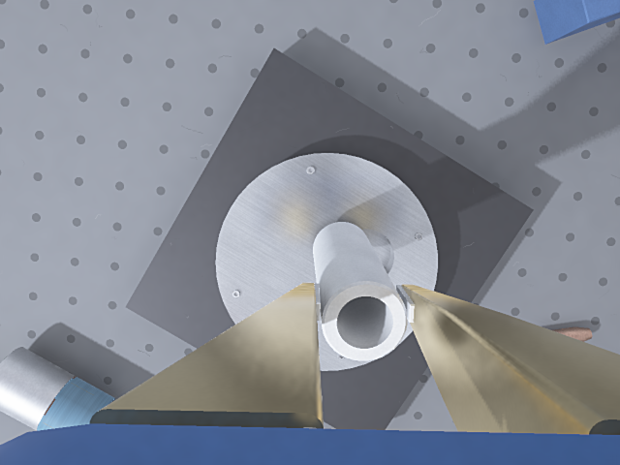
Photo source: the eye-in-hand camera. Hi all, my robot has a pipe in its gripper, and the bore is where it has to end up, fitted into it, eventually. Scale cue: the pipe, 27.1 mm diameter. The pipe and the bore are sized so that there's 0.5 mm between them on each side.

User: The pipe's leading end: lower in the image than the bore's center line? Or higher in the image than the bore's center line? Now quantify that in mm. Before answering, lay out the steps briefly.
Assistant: Tip at (341, 249), bore at (366, 257)
Gap along the axis ≈ 9.1 mm
Pushed straight in, it lands at (340, 246)
Its miss has a component of 10.8 px toward the top of the picture
Scale that way ≈ 1.99 px/mm
Offset = 10.8 / 1.99 = 5.4 mm
=> 5.4 mm higher

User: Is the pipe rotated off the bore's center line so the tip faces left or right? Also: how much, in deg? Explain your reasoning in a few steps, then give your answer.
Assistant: Tip at (341, 249)
50 mm back along its center line: (352, 285)
If it were straight, that would be at (349, 272)
The difference has a component of 3.9 px right
At about 2.65 px/mm, that's 3.9 / 2.65 = 1.5 mm
Its back end leans asin(1.5 / 50) = 2° that way, so its tip points left
=> 2° left

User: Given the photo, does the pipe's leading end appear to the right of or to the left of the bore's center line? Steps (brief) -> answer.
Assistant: Tip at (341, 249), bore at (366, 257)
Gap along the axis ≈ 9.1 mm
Pushed straight in, it lands at (340, 246)
Its miss has a component of 26.0 px left
Scale that way ≈ 2.02 px/mm
Offset = 26.0 / 2.02 = 12.9 mm
=> left

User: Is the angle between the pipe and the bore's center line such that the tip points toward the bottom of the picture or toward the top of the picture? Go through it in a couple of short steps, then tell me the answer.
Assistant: Tip at (341, 249)
50 mm back along its center line: (352, 285)
If it were straight, that would be at (349, 272)
The difference has a component of 12.9 px toward the bottom of the picture
At about 2.58 px/mm, that's 12.9 / 2.58 = 5.0 mm
Its back end leans asin(5.0 / 50) = 6° that way, so its tip points toward the top of the picture
=> up
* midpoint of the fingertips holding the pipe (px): (357, 291)
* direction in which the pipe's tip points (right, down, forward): [-0.01, -0.23, 0.97]
